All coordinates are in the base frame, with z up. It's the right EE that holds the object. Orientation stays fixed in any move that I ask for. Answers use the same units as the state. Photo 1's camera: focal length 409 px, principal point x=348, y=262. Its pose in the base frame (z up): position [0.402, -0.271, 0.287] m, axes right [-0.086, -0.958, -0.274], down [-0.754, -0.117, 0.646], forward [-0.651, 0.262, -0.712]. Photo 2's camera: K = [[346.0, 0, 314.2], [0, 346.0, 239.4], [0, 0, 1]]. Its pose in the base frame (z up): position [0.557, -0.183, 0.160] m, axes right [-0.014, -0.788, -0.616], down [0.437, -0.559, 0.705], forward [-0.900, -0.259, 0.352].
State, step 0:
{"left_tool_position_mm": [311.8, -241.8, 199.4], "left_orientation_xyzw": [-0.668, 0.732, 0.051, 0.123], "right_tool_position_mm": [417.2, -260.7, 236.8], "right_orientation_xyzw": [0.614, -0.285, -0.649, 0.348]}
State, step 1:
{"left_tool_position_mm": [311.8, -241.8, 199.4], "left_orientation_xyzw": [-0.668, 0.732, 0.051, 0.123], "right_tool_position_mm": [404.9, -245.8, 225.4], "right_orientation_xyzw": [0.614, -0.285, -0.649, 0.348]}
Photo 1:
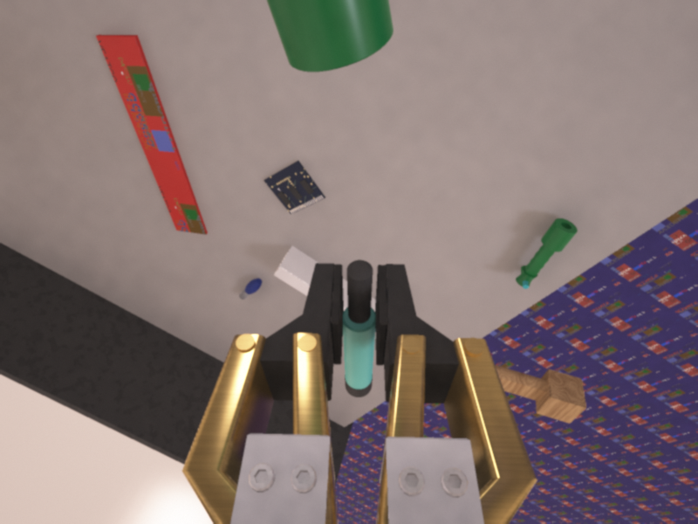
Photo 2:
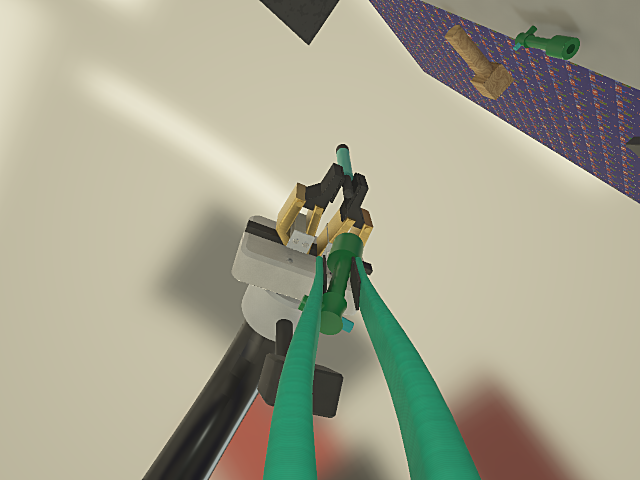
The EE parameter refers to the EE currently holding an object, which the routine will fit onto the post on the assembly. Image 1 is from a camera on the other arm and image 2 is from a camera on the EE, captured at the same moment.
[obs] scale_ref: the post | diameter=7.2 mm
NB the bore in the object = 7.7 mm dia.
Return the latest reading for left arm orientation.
[-0.668, 0.732, 0.051, 0.123]
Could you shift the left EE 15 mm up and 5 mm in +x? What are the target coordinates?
[316.8, -241.8, 214.4]
